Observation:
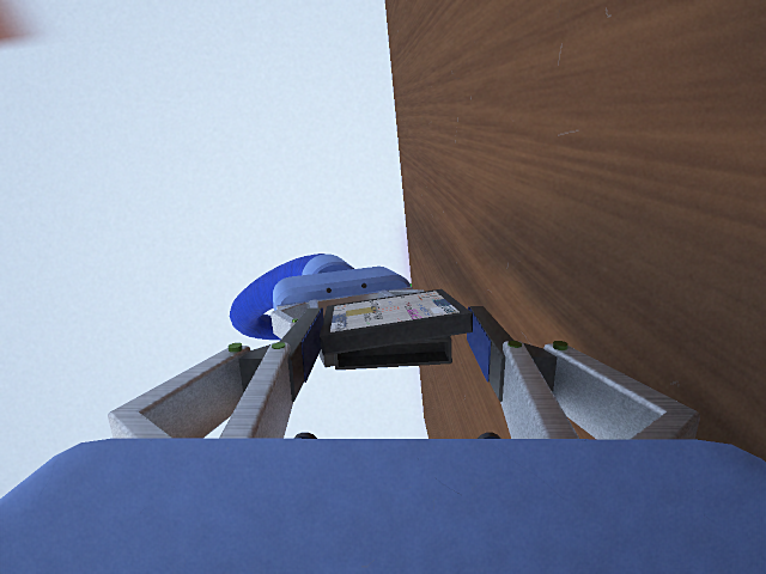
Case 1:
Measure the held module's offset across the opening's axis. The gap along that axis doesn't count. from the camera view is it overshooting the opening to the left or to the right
to the left
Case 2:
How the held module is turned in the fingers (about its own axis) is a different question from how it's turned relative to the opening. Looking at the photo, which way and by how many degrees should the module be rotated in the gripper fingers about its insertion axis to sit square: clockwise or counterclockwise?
clockwise, 6.5°
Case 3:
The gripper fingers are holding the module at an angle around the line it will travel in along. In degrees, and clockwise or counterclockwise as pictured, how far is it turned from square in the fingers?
6.5 degrees, counterclockwise
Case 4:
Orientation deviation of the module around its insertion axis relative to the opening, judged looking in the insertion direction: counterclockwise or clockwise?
counterclockwise
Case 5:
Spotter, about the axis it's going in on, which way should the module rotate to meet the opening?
Clockwise
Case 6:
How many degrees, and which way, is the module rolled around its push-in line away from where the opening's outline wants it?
3.9° counterclockwise.
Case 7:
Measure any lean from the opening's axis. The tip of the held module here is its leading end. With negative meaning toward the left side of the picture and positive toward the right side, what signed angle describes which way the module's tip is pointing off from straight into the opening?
-5.2°
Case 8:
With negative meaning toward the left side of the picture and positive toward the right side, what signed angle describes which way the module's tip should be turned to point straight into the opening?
+5.2°
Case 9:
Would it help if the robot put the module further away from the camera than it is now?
Yes
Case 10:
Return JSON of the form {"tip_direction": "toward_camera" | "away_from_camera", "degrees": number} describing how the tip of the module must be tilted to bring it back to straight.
{"tip_direction": "toward_camera", "degrees": 3.1}
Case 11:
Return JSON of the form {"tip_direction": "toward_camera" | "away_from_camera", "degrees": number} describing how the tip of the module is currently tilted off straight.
{"tip_direction": "away_from_camera", "degrees": 3.1}
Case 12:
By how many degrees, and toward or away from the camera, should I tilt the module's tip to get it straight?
3.1 degrees, toward the camera.
